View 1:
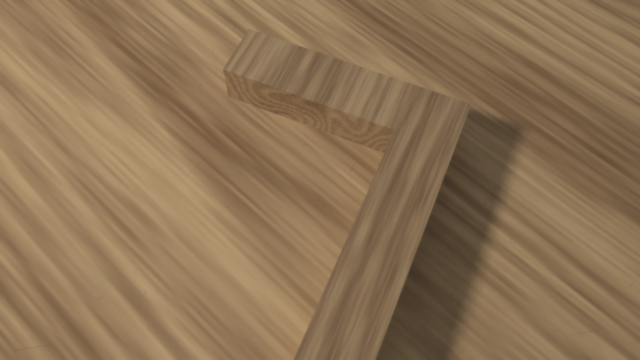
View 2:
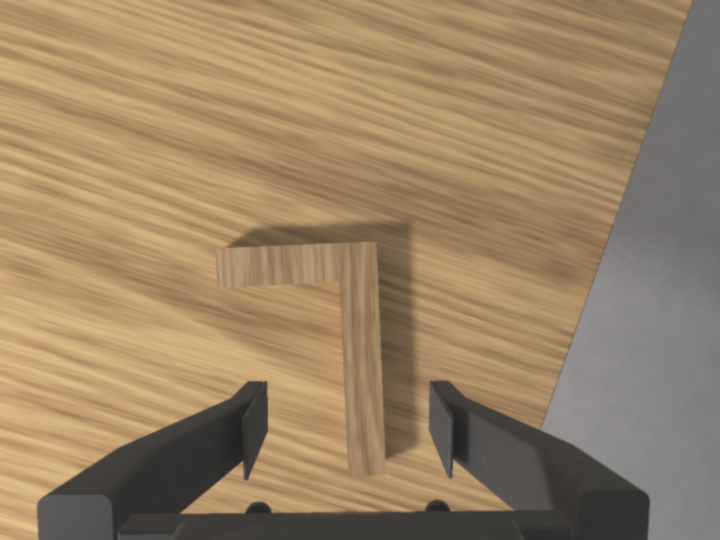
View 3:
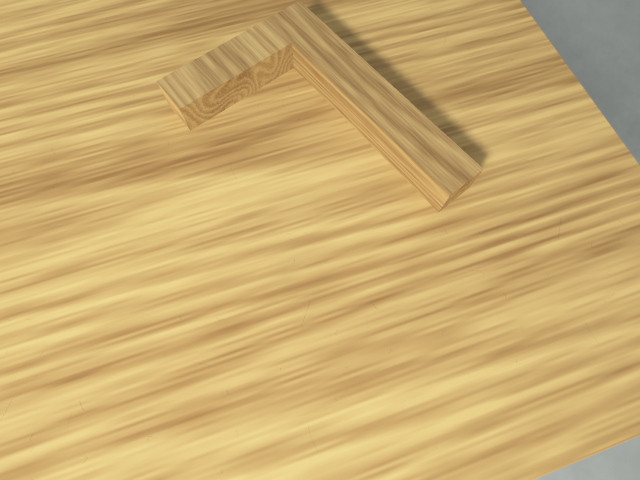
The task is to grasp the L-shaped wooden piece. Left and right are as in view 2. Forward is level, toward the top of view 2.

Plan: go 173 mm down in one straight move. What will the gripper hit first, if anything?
The table
